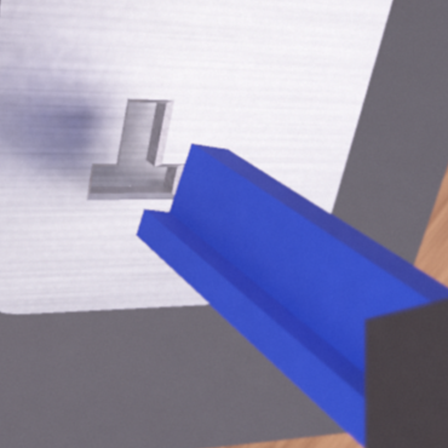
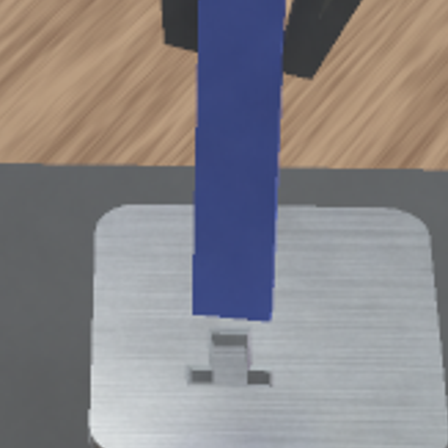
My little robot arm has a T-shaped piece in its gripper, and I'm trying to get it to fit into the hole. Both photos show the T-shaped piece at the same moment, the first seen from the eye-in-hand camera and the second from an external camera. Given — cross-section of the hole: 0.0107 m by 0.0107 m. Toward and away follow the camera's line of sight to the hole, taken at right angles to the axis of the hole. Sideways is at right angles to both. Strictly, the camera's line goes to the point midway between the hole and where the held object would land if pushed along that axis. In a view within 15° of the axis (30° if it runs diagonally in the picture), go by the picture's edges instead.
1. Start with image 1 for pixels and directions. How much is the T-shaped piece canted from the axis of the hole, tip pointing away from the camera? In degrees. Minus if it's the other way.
0
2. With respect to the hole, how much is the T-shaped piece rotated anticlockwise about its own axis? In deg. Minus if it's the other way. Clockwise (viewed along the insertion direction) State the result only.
-7
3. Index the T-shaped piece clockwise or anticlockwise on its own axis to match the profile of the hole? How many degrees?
Anticlockwise, 7 deg
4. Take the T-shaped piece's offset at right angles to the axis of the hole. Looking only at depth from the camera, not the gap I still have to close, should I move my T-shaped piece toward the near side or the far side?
Toward the near side.
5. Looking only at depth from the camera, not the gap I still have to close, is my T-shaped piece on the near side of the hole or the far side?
It's on the far side.
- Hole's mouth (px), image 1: (141, 150)
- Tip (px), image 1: (192, 193)
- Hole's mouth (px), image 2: (230, 356)
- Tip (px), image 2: (235, 294)
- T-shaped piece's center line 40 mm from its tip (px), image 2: (243, 49)
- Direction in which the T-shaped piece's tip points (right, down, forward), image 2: [0.03, 0.81, 0.58]
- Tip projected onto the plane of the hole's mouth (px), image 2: (233, 360)
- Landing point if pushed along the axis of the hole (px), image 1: (144, 156)
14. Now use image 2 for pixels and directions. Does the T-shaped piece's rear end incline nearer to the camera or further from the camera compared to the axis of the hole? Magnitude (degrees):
0 deg
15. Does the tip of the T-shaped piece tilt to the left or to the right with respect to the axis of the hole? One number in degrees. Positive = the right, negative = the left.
0
